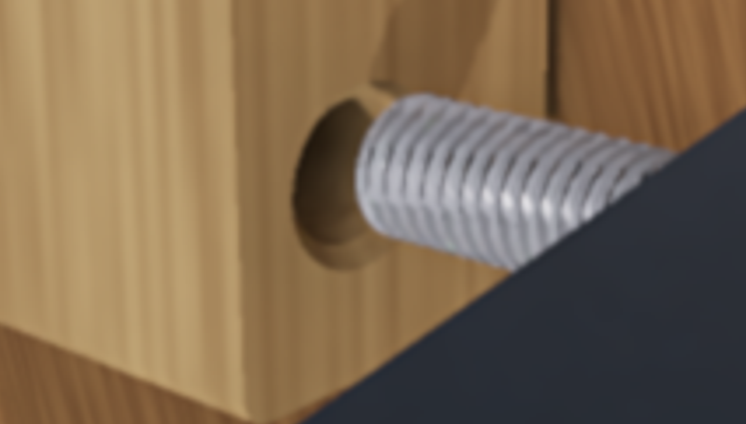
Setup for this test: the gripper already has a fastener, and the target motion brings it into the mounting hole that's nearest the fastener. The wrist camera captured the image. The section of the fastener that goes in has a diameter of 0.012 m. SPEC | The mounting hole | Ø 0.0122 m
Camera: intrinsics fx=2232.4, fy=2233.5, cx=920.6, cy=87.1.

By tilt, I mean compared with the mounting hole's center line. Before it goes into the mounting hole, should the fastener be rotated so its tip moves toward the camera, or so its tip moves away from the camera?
It should be rotated so its tip moves toward the camera.
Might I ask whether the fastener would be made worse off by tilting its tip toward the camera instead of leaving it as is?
No
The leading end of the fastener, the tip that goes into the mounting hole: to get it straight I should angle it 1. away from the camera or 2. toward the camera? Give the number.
2
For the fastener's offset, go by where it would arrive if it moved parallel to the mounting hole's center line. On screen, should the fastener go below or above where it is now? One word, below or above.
below
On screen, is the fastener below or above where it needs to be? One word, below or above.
above
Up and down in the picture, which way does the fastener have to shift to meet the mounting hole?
Down
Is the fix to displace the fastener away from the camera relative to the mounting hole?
No
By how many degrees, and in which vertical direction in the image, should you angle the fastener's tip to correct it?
1.9° up
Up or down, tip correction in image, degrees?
Up 1.9°
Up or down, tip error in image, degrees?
Down 1.9°
